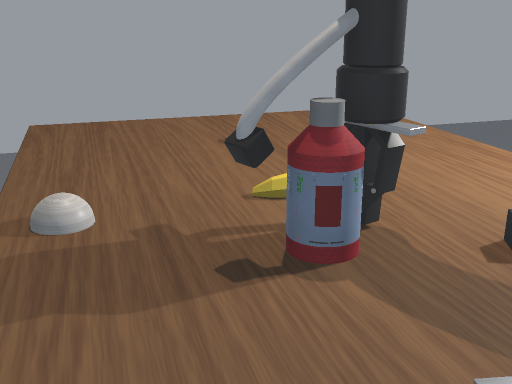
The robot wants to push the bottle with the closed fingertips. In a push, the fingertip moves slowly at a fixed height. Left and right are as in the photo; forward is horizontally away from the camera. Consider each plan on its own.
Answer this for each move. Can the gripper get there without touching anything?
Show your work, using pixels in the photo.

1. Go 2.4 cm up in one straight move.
Path of the gripper's tip: (363, 219) to (364, 195)
Height above the table: 0.6 cm to 3.0 cm
Nothing is in the way.
Answer: Yes

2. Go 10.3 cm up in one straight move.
Path of the gripper's tip: (363, 219) to (369, 113)
Height above the table: 0.6 cm to 10.9 cm
Nothing is in the way.
Answer: Yes

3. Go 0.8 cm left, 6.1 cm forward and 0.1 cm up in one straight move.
Path of the gripper's tip: (363, 219) to (345, 198)
Height above the table: 0.6 cm to 0.7 cm
Nothing is in the way.
Answer: Yes
